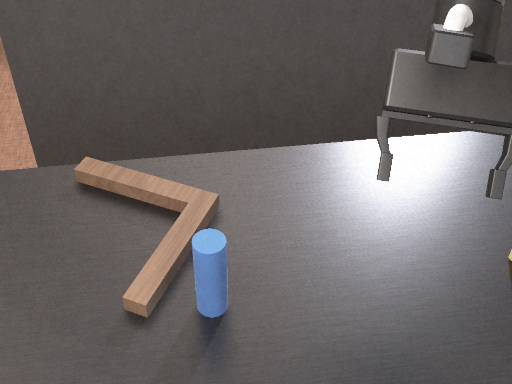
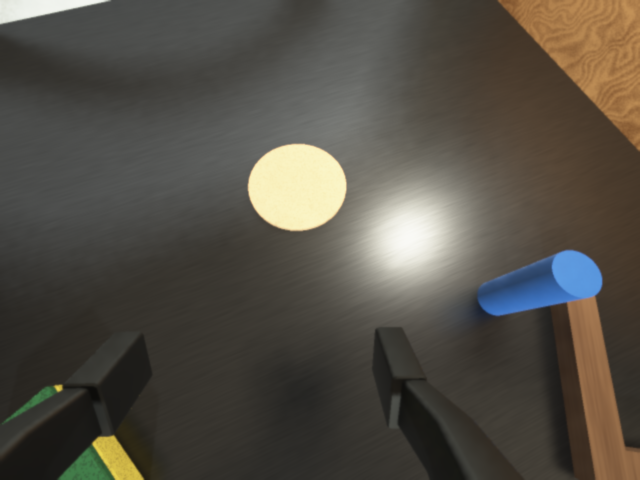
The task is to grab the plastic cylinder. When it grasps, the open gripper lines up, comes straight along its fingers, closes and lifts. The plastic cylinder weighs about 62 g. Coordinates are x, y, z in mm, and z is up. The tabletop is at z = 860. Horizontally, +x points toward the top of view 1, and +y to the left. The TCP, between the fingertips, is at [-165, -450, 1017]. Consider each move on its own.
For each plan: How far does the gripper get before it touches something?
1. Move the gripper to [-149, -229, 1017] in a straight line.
All the way
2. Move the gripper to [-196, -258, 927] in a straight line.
About 145 mm
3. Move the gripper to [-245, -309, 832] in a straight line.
About 200 mm
